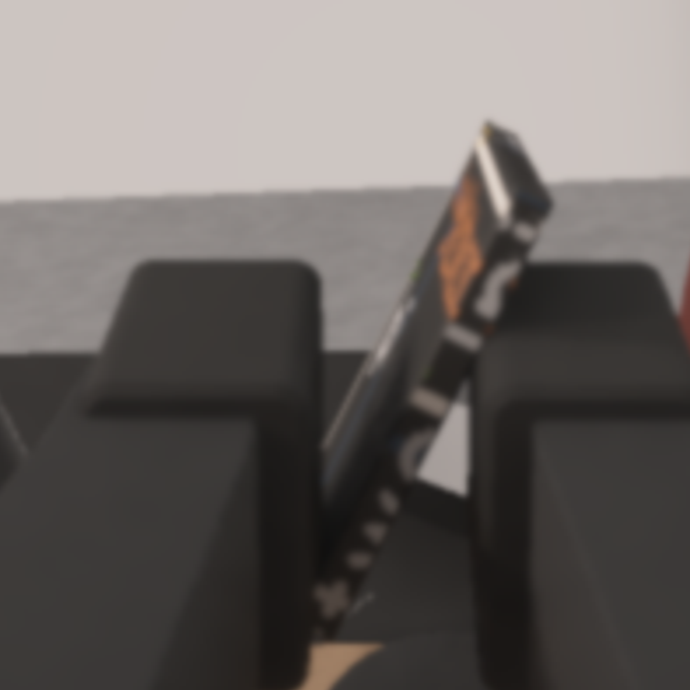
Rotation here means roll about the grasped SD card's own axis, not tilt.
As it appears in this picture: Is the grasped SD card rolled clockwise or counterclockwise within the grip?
clockwise

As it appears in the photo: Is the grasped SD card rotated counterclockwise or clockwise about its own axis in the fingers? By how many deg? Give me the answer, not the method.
clockwise, 26°
